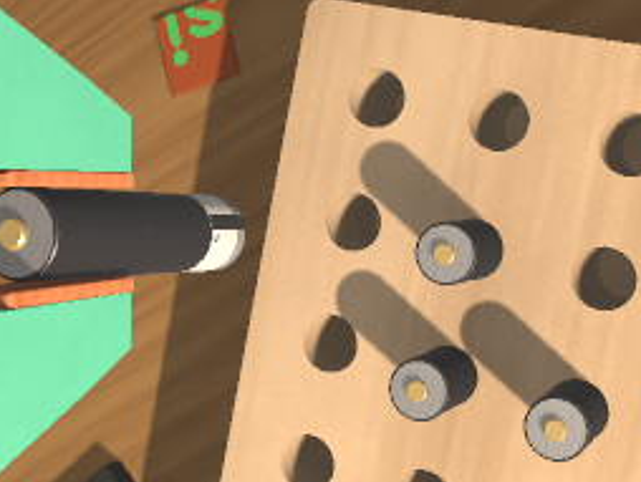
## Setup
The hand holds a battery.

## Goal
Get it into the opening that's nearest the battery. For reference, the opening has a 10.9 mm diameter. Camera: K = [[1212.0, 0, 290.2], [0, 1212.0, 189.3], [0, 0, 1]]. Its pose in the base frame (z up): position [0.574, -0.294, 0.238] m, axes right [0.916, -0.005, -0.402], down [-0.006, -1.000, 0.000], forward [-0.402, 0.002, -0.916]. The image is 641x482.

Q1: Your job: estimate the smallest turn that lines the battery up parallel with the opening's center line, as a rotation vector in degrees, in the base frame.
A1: [2, 1, 0]
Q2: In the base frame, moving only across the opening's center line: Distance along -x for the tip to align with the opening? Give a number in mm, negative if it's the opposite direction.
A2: 1
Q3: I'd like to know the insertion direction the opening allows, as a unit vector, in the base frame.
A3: [0.00, 0.00, -1.00]
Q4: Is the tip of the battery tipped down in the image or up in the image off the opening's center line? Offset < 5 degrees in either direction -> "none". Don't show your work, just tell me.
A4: none
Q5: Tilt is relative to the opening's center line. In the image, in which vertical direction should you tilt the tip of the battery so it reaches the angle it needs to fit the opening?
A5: Up
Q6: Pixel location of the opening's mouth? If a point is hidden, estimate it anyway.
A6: (353, 221)
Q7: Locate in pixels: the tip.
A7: (213, 232)
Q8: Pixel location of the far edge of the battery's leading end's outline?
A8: (182, 234)
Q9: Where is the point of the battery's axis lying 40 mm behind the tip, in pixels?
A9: (39, 233)
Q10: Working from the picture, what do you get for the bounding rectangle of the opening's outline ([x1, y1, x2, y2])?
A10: [325, 192, 380, 251]
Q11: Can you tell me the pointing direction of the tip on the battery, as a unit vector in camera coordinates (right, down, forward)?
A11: [0.42, 0.03, 0.91]
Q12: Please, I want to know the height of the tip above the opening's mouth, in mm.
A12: 58 mm
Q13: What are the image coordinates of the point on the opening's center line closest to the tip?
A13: (207, 231)
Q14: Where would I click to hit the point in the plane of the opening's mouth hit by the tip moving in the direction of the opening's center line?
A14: (357, 222)
